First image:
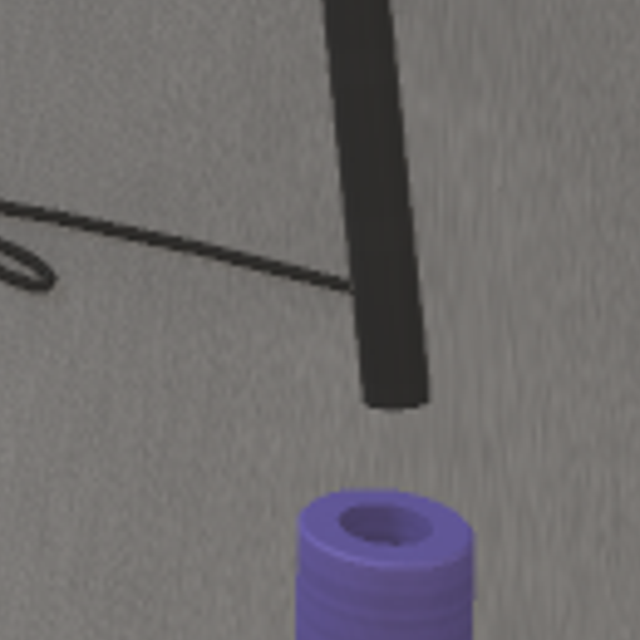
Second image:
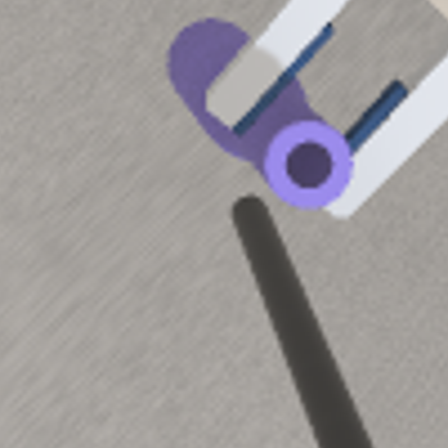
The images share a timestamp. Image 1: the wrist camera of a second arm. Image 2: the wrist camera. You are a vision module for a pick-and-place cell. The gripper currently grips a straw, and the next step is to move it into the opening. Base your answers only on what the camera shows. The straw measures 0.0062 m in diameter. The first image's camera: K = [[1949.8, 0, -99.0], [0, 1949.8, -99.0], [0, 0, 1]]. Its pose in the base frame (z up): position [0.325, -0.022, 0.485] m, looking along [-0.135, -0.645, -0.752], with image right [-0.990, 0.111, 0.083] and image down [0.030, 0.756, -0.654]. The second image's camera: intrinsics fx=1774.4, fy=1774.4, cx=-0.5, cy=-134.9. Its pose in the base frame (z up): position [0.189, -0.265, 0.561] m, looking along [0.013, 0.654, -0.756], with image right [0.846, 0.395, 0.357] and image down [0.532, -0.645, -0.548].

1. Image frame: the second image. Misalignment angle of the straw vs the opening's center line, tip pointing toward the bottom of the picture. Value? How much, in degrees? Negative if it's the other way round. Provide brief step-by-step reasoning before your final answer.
Tip at (249,213)
50 mm back along its center line: (304,345)
If it were straight, that would be at (303,293)
The difference has a component of 53.7 px toward the bottom of the picture
At about 7.39 px/mm, that's 53.7 / 7.39 = 7.3 mm
Its rear end leans asin(7.3 / 50) = 8° that way, so its tip points toward the top of the picture
Answer: -8

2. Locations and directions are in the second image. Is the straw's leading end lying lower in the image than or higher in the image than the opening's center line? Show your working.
Tip at (249,213), opening at (309,165)
Gap along the axis ≈ 6.1 mm
Pushed straight in, it lands at (244,205)
Its miss has a component of 40.5 px toward the bottom of the picture
Scale that way ≈ 6.0 px/mm
Offset = 40.5 / 6.0 = 6.8 mm
Answer: lower

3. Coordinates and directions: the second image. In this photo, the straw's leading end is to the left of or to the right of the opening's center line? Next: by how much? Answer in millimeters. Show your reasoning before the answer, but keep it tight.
Tip at (249,213), opening at (309,165)
Gap along the axis ≈ 6.1 mm
Pushed straight in, it lands at (244,205)
Its miss has a component of 64.4 px to the left
Scale that way ≈ 6.01 px/mm
Offset = 64.4 / 6.01 = 10.7 mm
Answer: left, 10.7 mm

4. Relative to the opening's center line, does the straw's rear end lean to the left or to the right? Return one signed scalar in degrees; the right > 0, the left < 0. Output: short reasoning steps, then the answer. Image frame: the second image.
Tip at (249,213)
50 mm back along its center line: (304,345)
If it were straight, that would be at (303,293)
The difference has a component of 1.0 px to the right
At about 7.41 px/mm, that's 1.0 / 7.41 = 0.1 mm
Its rear end leans asin(0.1 / 50) = 0° that way
Answer: 0
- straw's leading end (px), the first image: (396,400)
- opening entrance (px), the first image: (385,524)
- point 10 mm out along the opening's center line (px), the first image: (388,411)
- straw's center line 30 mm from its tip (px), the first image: (363,72)
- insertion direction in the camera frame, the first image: [0.01, 0.99, 0.13]
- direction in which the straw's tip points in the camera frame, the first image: [0.11, 0.99, 0.02]
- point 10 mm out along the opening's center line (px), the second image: (320,176)
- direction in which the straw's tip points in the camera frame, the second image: [-0.01, -0.16, 0.99]
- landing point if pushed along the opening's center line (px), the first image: (395,464)

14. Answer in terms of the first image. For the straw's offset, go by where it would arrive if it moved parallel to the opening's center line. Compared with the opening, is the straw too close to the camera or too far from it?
Too far
